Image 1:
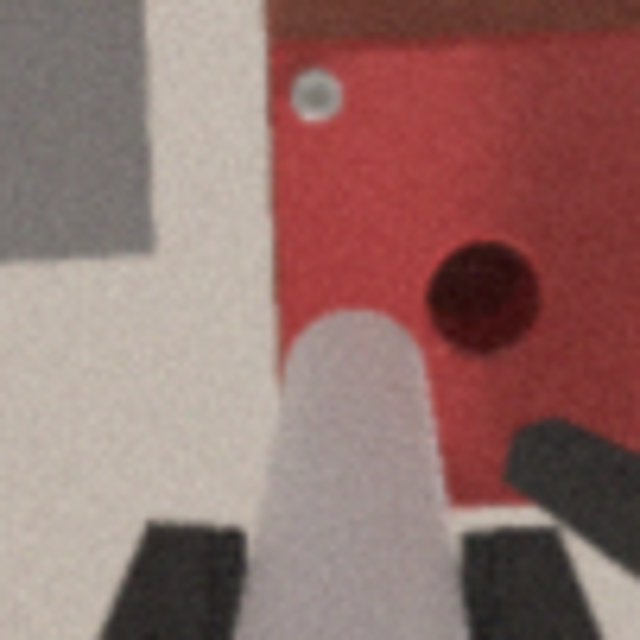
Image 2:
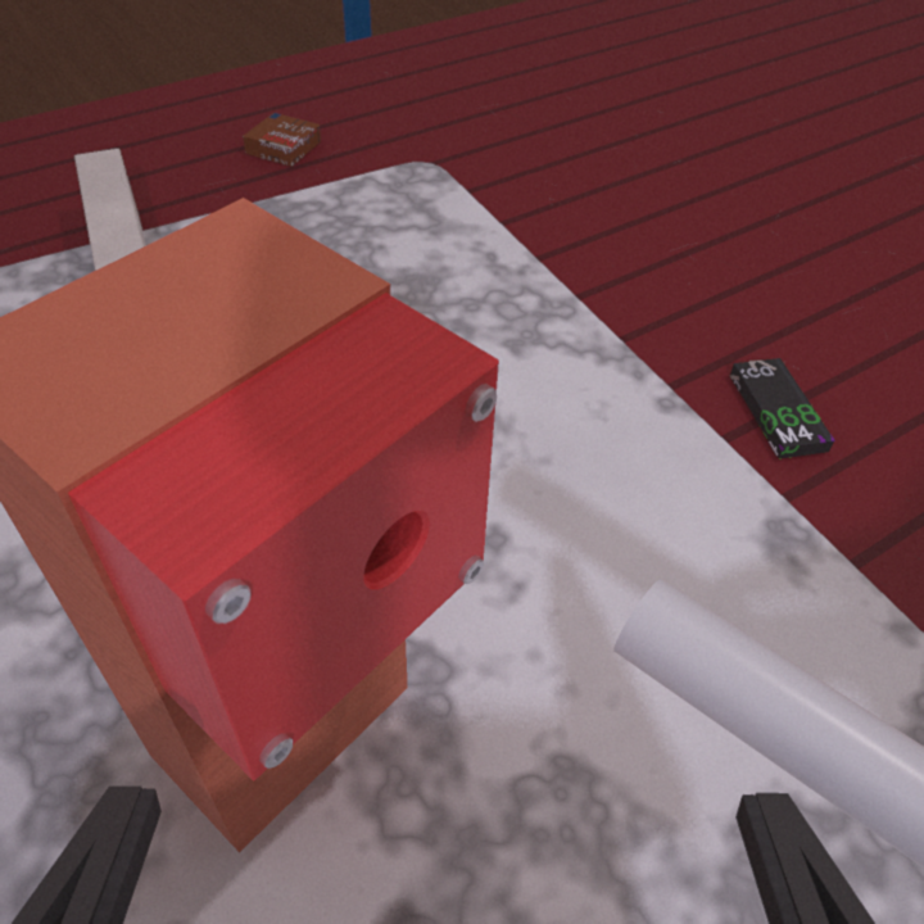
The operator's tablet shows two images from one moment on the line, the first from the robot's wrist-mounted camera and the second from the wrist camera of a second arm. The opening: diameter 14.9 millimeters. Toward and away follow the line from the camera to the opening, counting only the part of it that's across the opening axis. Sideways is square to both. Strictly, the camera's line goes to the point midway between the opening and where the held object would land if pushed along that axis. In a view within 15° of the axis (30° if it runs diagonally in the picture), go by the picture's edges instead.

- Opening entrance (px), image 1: (484, 298)
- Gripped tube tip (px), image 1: (354, 377)
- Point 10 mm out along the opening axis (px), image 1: (492, 313)
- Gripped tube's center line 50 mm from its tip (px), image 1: (353, 508)
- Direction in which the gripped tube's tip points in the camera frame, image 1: [-0.01, 0.07, 1.00]
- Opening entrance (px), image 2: (397, 550)
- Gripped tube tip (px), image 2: (638, 615)
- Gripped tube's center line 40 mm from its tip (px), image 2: (865, 767)
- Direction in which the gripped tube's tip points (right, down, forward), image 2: [-0.77, -0.50, 0.40]
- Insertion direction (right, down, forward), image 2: [-0.75, -0.51, 0.42]
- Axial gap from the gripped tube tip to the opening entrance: 39 mm
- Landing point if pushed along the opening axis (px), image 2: (463, 493)
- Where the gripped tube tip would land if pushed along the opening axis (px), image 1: (345, 307)
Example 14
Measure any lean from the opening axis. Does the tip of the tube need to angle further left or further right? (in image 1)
Further left
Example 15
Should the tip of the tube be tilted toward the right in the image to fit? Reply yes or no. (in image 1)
no
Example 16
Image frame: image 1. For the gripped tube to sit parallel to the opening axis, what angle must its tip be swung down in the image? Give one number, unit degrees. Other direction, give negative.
-1
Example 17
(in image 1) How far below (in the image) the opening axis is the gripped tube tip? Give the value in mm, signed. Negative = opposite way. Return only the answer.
1
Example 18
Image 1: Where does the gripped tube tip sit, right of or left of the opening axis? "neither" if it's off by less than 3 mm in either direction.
Left
